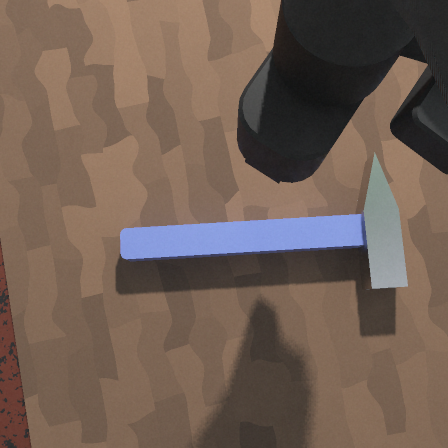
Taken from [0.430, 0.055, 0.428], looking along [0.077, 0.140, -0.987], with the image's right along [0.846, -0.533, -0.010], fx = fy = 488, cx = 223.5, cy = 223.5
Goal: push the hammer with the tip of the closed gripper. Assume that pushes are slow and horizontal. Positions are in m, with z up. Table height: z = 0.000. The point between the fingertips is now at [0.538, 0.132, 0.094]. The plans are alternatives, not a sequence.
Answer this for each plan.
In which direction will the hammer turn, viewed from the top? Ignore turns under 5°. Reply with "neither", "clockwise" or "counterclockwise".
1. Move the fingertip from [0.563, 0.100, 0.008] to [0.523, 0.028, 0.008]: counterclockwise
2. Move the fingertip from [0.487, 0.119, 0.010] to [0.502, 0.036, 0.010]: counterclockwise
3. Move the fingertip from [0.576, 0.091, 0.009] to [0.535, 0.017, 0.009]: counterclockwise
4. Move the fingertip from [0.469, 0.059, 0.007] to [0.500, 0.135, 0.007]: clockwise
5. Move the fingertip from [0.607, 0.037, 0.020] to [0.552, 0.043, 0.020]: neither
